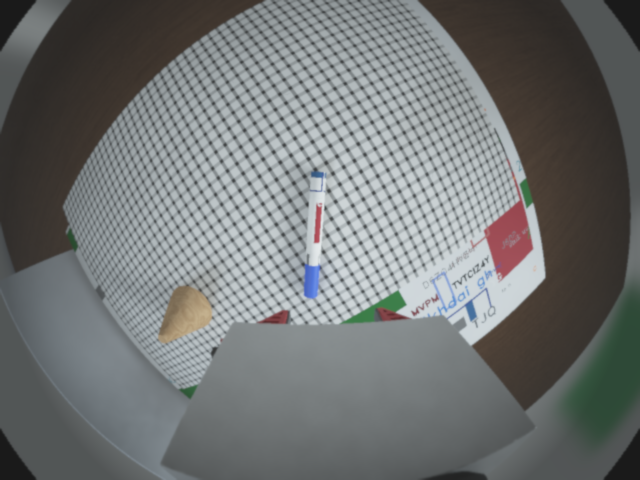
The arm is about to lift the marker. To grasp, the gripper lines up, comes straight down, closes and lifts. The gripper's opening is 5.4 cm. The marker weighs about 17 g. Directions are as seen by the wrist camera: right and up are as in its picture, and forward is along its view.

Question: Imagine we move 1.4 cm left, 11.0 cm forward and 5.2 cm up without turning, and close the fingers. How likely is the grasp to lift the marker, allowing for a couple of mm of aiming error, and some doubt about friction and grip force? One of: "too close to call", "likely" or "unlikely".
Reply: likely

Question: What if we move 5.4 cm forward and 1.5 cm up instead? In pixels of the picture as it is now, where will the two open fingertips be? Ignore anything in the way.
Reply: (298, 278) and (360, 277)

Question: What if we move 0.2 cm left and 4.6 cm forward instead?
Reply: (295, 298) and (359, 296)

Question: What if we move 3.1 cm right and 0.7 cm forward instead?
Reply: (339, 312) and (414, 307)

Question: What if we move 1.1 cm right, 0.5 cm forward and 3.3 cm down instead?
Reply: (309, 356) and (384, 352)
